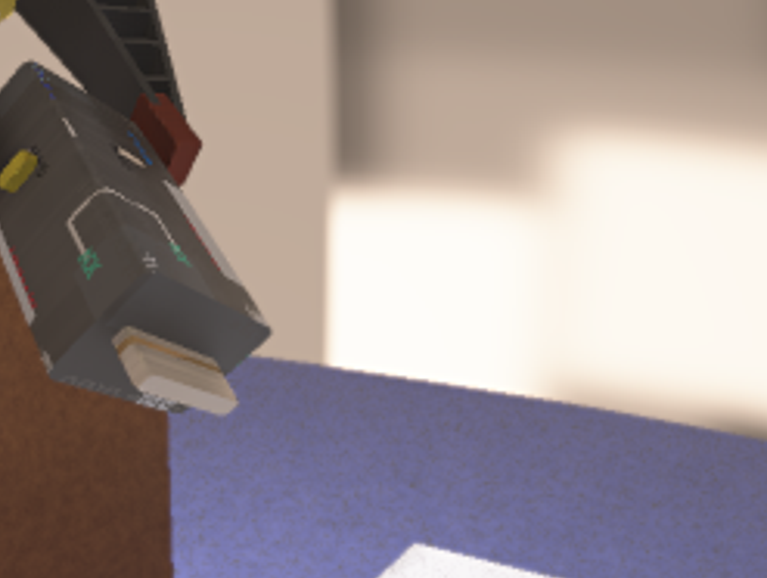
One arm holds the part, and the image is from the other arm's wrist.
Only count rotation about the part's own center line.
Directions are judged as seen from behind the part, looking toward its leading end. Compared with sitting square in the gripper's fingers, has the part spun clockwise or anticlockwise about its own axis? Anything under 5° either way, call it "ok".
Anticlockwise
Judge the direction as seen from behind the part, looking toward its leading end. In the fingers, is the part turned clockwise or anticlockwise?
Anticlockwise
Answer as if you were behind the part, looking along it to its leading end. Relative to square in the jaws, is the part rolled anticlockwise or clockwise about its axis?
Anticlockwise
